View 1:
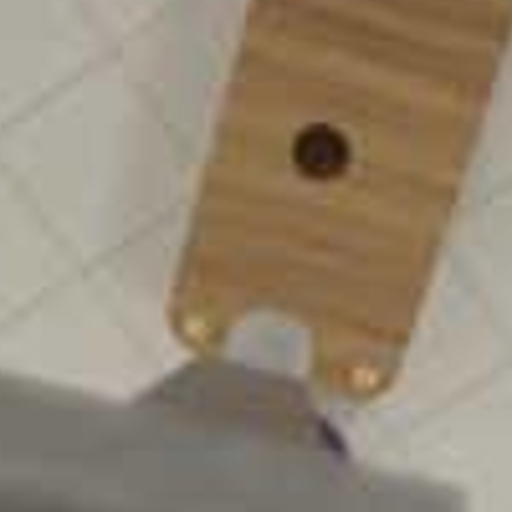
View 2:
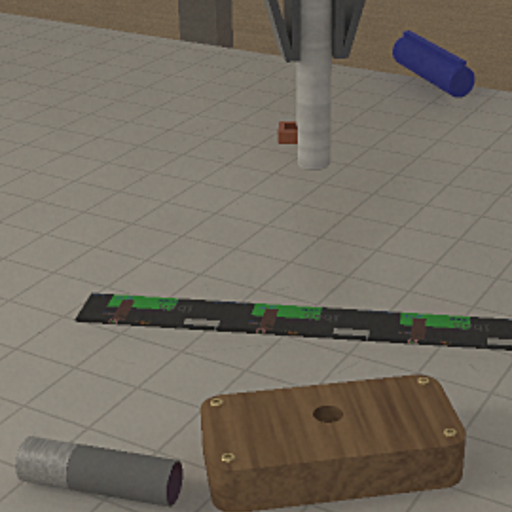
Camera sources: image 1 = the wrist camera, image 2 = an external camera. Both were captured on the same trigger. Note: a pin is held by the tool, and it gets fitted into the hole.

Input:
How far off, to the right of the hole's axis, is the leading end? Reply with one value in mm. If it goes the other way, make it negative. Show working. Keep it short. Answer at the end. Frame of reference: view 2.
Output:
Leading end at [313, 164], hole at [328, 413]
Gap along the axis ≈ 85.4 mm
Pushed straight in, it lands at [313, 416]
Its miss has a component of 14.8 px to the left
Scale that way ≈ 3.14 px/mm
Offset = 14.8 / 3.14 = 4.7 mm
Answer: -4.7
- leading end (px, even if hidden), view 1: [270, 346]
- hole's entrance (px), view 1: [320, 152]
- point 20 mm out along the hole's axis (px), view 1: [313, 179]
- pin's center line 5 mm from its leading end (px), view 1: [266, 360]
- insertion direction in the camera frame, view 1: [0.00, -0.35, 0.94]
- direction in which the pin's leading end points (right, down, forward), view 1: [0.00, -0.35, 0.94]
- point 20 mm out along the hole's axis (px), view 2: [328, 360]
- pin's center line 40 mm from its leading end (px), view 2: [314, 22]
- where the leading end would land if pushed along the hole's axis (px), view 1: [315, 182]

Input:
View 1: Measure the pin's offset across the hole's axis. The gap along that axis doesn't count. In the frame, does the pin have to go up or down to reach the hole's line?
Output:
It has to go up in the frame.

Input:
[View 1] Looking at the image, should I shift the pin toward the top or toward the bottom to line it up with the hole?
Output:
Shift it toward the top of the image.
